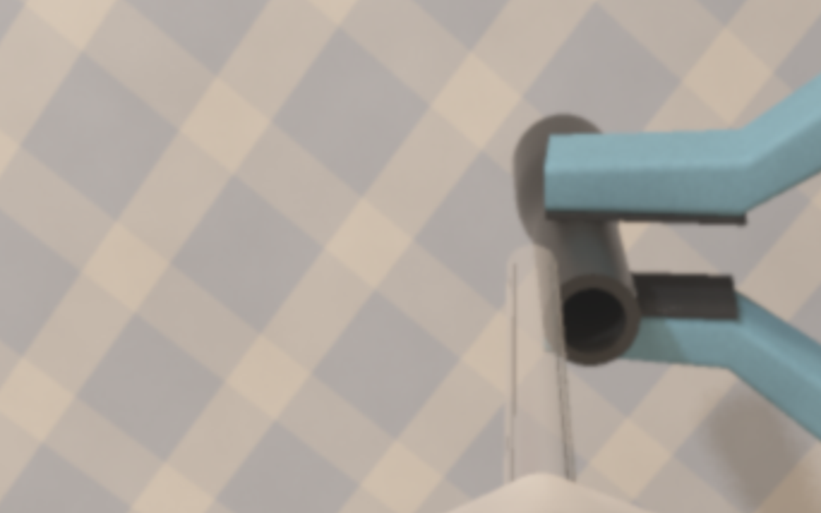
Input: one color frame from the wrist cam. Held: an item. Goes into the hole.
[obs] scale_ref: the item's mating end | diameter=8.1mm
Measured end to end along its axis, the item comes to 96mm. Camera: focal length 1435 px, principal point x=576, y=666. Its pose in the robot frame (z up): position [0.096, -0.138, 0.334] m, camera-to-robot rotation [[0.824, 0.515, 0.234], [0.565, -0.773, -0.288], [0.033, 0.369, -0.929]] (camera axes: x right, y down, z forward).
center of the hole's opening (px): x=591, y=321
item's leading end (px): x=532, y=266
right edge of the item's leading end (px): x=556, y=263
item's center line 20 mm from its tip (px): x=535, y=356
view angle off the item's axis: 32 degrees
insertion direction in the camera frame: [-0.07, -0.60, 0.80]
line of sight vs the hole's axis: 24 degrees
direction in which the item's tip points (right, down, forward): [-0.04, -0.74, 0.67]
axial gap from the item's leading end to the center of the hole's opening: 8 mm
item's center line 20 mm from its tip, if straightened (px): x=539, y=329
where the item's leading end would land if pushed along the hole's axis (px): x=529, y=244
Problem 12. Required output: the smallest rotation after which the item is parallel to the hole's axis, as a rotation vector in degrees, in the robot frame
[-9, -5, 1]
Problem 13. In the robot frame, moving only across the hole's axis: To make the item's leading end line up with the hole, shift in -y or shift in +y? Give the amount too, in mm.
4 mm -y
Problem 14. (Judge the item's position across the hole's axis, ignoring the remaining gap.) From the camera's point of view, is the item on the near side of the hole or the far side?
The near side.
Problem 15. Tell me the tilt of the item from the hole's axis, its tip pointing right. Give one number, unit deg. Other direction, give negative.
+3
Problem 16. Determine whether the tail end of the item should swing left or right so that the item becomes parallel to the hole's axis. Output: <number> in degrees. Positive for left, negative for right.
-3
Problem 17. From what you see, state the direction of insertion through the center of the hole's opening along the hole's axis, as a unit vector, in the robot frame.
[-0.18, 0.20, -0.96]
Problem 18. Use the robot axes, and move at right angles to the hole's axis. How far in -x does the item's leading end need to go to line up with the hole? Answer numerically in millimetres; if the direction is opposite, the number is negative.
-13
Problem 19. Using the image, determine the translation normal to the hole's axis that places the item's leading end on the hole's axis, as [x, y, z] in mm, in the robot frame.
[13.1, -4.0, -3.2]
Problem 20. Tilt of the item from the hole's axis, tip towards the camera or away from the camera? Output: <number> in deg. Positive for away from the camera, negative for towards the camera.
-10
